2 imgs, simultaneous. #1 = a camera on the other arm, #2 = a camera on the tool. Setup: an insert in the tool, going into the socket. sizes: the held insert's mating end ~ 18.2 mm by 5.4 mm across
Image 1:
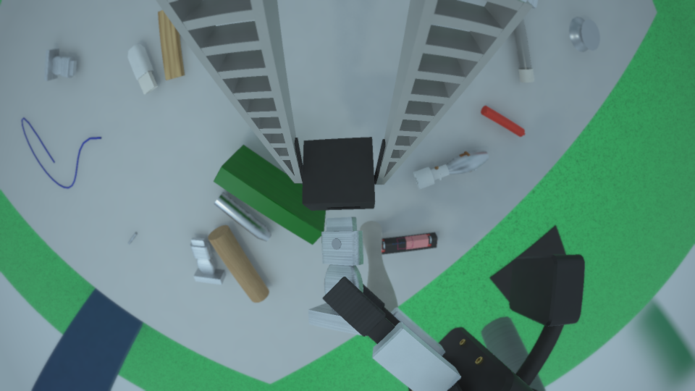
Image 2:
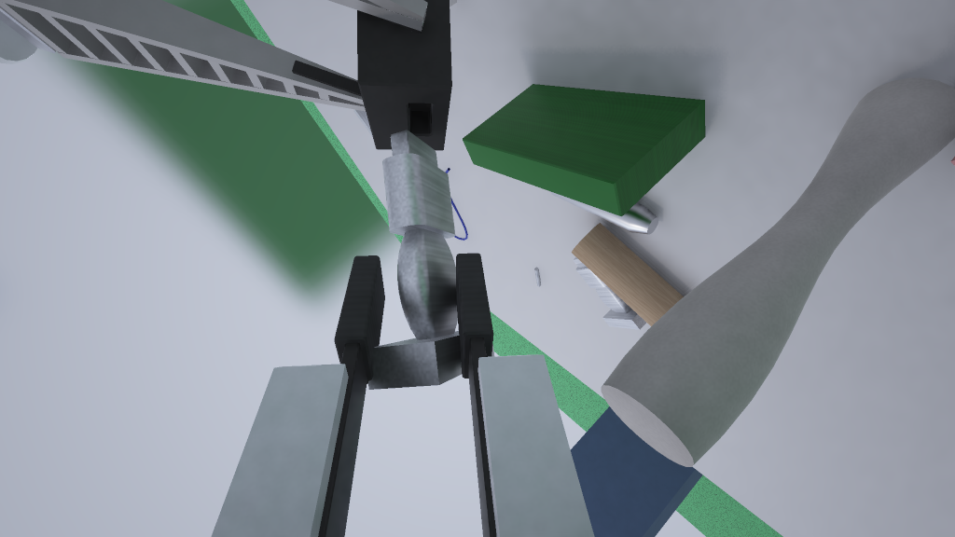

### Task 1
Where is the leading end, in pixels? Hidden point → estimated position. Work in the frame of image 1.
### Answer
(341,217)
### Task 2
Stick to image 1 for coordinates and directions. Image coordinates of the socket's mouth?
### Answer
(343,207)
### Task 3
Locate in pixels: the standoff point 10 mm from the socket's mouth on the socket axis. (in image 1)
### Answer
(344,224)
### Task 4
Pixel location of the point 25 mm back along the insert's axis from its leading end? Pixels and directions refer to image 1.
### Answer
(342,260)
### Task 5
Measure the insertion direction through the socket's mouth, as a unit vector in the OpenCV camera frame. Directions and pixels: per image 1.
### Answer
[-0.02, -0.98, 0.20]
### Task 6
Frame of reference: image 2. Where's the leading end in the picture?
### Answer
(414,143)
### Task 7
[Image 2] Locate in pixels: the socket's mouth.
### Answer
(420,121)
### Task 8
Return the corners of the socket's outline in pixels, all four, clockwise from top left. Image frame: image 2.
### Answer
(408,103), (432,104), (431,135), (410,135)
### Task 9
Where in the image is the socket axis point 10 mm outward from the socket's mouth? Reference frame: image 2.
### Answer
(421,154)
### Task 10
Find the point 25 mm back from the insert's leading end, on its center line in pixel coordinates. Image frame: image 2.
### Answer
(424,226)
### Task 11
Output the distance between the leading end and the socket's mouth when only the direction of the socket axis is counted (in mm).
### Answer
6
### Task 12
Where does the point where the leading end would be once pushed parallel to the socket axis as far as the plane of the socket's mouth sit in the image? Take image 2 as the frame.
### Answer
(414,123)
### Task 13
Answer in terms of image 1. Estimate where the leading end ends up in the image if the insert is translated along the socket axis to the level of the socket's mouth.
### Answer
(340,207)
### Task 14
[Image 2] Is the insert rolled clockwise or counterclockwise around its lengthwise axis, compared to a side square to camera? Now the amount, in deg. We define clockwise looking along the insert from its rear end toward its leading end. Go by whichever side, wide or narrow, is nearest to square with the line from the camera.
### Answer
26.3° counterclockwise
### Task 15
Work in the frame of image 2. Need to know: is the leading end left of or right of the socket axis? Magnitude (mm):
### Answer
2 mm left
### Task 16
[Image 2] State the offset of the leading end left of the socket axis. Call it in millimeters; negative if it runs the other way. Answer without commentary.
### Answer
2
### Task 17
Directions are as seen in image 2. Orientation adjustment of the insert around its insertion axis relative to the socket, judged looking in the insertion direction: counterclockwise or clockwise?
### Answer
clockwise
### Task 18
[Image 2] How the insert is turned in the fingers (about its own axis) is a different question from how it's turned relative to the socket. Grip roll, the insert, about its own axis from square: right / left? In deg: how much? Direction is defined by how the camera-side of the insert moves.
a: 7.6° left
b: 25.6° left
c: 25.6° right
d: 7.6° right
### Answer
b
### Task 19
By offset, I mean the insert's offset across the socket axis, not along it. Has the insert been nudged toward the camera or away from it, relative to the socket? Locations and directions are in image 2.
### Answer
Away from it
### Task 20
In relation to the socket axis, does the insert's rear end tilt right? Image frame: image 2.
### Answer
yes
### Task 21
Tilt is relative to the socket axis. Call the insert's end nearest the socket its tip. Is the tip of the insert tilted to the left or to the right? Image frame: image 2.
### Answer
The tip is tilted to the left.
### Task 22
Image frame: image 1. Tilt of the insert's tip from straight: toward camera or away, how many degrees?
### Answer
Toward, 5.0°
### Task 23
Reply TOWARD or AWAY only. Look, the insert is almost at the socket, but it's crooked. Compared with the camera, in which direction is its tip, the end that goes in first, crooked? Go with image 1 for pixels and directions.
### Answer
TOWARD
